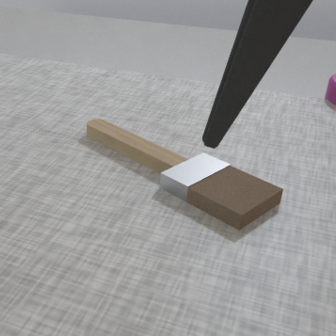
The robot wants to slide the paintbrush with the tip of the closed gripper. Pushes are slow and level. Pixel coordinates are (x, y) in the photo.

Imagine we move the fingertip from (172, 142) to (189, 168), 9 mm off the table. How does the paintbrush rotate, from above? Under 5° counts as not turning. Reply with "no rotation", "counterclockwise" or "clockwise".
no rotation
